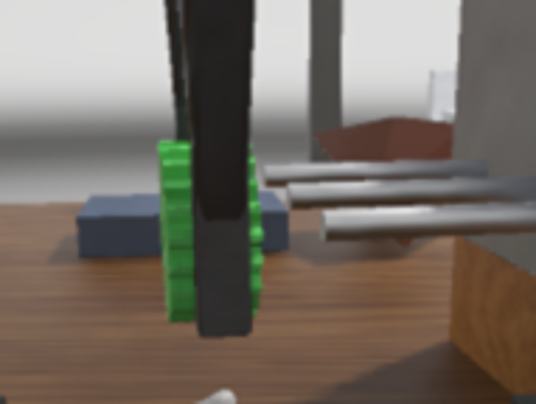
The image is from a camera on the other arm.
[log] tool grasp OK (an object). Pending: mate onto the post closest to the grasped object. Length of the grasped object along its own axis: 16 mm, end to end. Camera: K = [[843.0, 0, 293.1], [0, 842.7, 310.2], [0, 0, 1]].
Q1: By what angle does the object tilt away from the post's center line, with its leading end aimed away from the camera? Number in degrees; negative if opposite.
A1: 0.0

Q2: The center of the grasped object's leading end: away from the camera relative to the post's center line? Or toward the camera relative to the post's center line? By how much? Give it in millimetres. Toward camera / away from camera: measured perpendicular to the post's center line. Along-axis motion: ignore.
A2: Hard to tell from this view: somewhere between 6 mm toward and 5 mm away. I'd look again from closer, or from another side.

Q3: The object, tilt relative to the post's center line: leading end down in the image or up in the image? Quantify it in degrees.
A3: 0.0°
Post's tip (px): (322, 226)
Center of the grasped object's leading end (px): (249, 230)
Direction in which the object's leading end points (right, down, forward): [0.98, -0.06, 0.18]
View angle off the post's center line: 77.4°
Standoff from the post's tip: 14 mm
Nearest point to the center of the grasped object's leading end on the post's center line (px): (249, 229)
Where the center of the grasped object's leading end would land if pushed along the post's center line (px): (322, 227)
